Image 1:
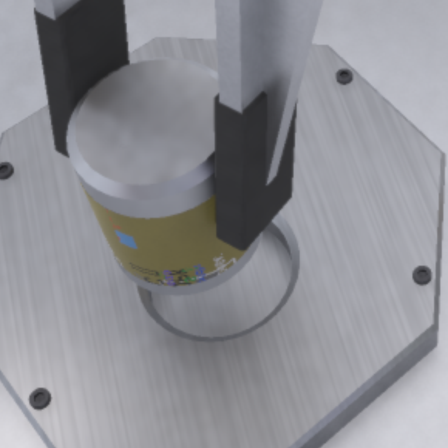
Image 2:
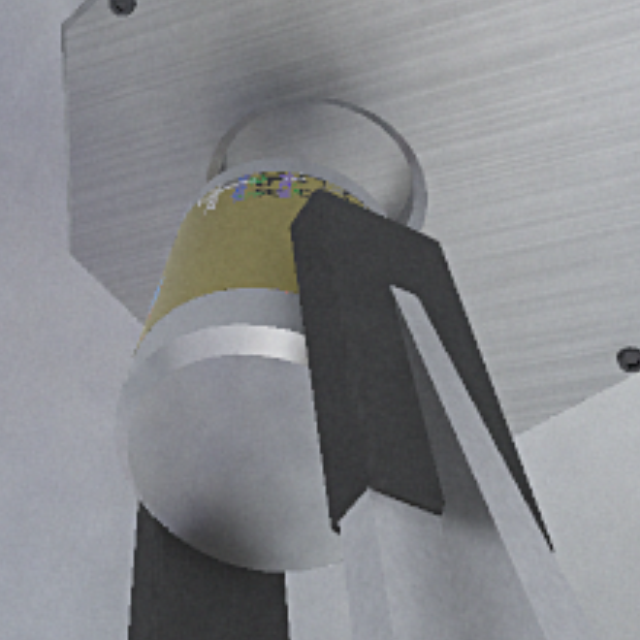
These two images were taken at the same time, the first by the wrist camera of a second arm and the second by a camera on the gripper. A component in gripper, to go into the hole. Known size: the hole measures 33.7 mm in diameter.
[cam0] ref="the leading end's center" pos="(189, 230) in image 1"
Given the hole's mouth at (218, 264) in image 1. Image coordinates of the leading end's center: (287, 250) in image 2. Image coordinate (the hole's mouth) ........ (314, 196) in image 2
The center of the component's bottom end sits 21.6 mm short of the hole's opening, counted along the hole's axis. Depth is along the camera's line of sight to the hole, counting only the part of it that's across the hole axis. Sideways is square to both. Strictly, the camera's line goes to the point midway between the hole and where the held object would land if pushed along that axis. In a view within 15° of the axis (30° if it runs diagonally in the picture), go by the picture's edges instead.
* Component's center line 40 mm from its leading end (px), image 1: (154, 124)
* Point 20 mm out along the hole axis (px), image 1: (207, 222)
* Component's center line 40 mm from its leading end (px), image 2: (260, 454)
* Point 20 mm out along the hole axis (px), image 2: (306, 264)
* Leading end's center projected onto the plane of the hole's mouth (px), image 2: (297, 178)
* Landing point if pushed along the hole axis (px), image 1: (202, 275)
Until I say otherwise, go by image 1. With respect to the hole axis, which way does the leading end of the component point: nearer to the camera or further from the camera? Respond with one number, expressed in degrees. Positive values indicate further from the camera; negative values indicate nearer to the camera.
-1
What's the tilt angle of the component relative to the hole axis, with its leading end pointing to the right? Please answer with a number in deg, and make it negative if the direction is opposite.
1
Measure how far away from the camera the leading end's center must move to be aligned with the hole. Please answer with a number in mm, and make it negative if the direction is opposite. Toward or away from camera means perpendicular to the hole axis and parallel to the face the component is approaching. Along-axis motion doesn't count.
1.5
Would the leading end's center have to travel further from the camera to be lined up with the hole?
Yes
